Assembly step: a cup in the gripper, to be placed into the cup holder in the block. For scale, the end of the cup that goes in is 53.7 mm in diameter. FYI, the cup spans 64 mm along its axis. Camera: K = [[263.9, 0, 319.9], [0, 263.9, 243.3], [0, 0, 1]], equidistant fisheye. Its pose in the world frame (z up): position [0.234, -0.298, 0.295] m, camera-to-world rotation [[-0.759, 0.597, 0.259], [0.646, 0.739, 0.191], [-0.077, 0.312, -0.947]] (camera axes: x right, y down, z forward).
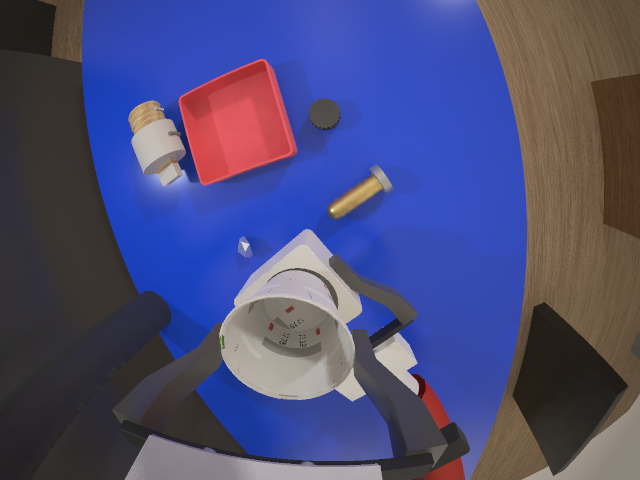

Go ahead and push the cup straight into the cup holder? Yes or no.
Yes. It's lined up and straight, so guide it straight in.
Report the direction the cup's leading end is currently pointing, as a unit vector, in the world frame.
[0.07, 0.00, -1.00]
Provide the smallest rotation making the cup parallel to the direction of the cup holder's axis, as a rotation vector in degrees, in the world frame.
[0, 0, 0]
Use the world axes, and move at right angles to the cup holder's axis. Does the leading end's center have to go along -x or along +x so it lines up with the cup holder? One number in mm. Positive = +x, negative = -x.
-0.2
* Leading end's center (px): [296, 302]
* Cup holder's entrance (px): [299, 304]
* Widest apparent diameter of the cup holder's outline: 78 px
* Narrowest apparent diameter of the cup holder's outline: 67 px
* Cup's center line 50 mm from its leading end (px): [288, 341]
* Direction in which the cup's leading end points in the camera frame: [0.02, -0.27, 0.96]
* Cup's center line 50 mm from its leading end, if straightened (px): [288, 340]
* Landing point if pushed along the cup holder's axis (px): [296, 302]
